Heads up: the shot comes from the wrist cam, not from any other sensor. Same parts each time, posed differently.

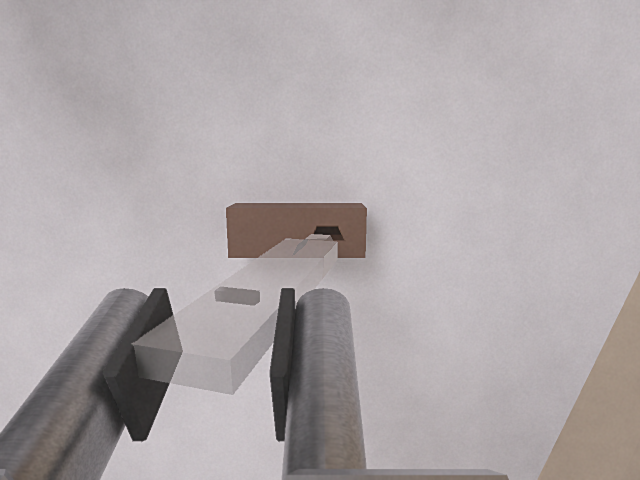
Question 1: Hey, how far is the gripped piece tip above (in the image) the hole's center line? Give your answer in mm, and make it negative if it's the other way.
0
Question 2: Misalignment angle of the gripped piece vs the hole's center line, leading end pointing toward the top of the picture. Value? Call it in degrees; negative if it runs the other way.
+2.8
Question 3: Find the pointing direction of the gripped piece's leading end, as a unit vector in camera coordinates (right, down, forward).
[0.27, -0.25, 0.93]
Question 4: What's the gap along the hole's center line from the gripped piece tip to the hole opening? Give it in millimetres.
Unclear from nearly end-on: about 6 to 19 mm. A side view would help.

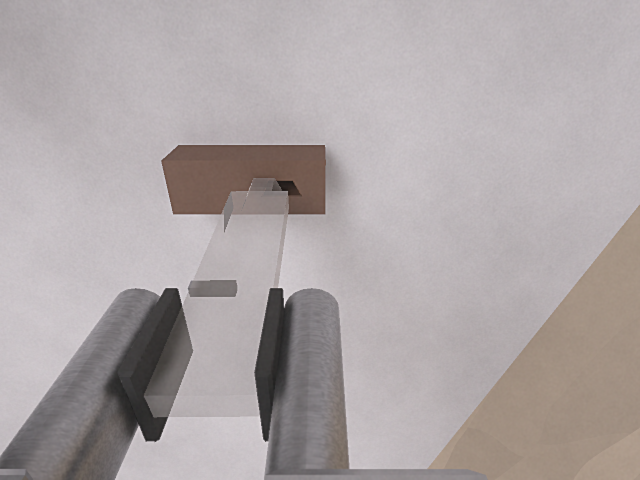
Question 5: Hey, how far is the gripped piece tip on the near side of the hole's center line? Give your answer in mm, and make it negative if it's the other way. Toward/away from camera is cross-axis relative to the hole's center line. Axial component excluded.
0
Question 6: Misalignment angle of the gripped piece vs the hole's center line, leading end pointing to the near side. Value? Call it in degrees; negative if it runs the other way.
+3.3
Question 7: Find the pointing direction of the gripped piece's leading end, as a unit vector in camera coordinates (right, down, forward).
[0.00, -0.56, 0.83]
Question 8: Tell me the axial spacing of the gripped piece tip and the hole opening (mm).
0 mm

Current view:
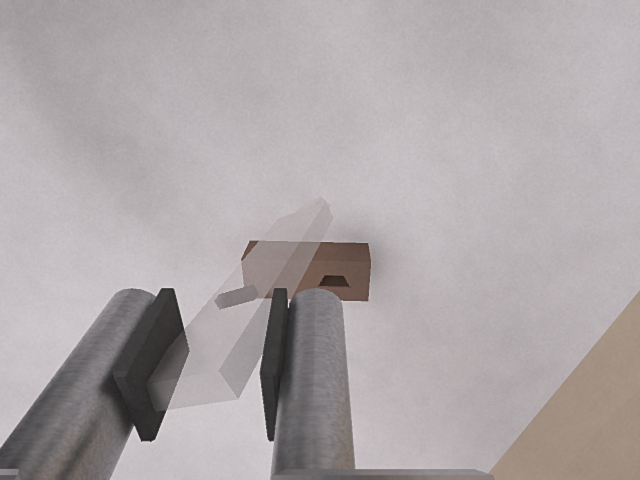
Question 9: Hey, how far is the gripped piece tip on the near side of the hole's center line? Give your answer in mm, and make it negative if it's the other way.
+32
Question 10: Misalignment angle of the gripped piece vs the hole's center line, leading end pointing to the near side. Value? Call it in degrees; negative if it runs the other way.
+1.4
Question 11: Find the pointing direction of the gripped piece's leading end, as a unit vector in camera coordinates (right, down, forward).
[0.24, -0.44, 0.86]
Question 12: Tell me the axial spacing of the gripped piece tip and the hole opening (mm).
11 mm
